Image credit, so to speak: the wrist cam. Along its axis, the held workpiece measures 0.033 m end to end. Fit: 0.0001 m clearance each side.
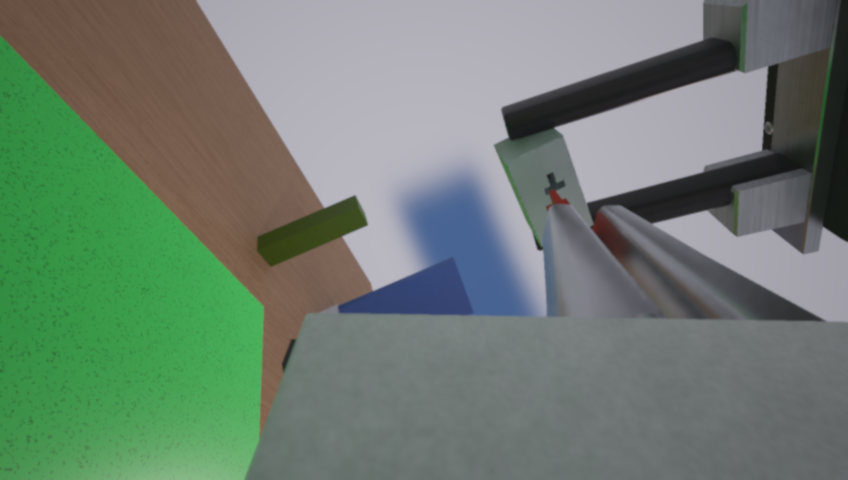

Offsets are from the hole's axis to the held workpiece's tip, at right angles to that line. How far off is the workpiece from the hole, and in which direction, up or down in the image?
3.3 mm down
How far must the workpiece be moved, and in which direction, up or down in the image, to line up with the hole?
3.3 mm up
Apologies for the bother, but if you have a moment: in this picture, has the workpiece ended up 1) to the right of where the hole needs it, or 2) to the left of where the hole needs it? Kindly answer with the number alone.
2
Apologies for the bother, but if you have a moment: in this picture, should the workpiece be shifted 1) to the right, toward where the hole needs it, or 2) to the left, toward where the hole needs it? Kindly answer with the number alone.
1
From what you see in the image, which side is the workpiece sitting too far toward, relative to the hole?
The left
